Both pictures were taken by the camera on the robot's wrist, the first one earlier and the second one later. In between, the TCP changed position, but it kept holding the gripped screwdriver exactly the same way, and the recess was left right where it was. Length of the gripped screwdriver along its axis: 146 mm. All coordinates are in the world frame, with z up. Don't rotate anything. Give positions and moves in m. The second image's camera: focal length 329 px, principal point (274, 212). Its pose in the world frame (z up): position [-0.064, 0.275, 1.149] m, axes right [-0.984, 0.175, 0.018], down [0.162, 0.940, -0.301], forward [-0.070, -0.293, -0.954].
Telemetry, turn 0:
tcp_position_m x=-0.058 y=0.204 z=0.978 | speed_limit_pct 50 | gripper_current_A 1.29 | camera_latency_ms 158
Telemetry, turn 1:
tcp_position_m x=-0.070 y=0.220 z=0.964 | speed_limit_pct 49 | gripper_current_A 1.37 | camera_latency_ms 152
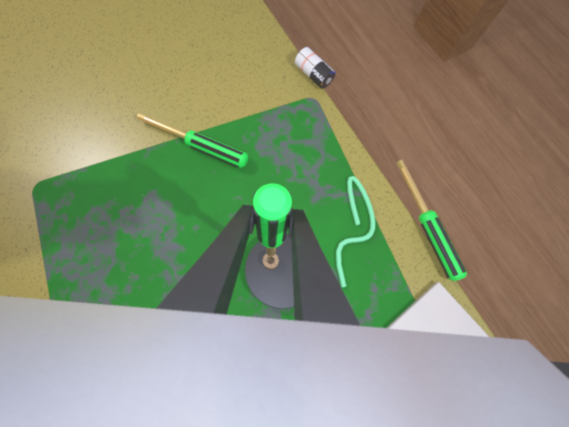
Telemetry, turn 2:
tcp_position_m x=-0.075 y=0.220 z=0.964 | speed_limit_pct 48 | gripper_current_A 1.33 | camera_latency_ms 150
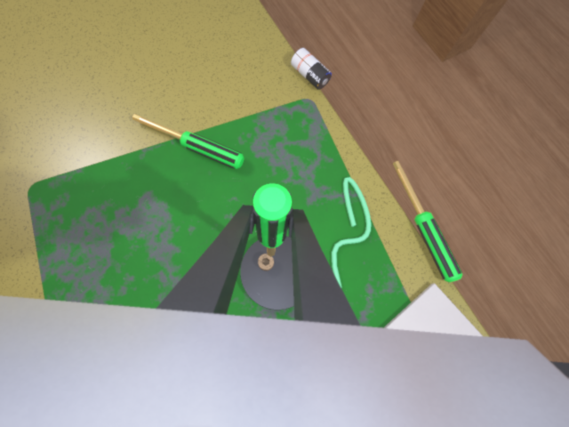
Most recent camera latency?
150 ms
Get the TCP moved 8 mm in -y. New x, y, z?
x=-0.075 y=0.212 z=0.964
